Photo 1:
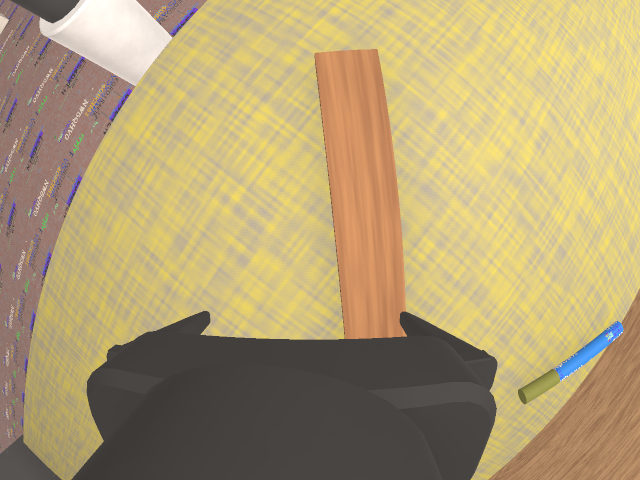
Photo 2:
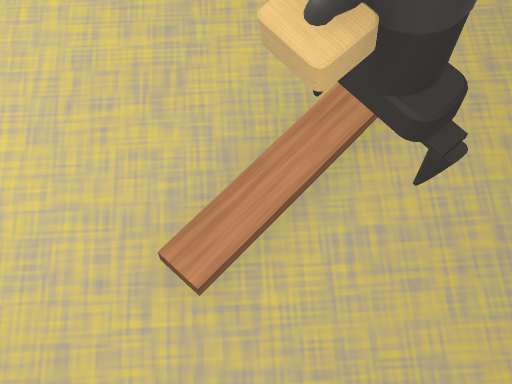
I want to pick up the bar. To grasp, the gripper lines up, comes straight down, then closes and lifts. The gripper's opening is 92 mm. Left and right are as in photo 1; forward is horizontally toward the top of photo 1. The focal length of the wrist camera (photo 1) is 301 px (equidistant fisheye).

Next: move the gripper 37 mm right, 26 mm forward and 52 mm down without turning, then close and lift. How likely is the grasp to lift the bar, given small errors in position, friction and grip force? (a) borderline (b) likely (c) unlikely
b

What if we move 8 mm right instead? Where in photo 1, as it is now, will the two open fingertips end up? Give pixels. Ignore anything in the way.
(224, 318) and (414, 317)

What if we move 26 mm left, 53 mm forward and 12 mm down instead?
(167, 208) and (345, 203)

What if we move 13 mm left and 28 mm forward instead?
(181, 261) and (376, 261)

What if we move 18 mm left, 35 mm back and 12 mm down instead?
(196, 363) and (357, 369)

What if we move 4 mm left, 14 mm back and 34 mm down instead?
(225, 318) and (377, 319)

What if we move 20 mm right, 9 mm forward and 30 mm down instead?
(260, 285) and (421, 283)

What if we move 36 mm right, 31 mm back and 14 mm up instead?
(282, 392) and (469, 380)
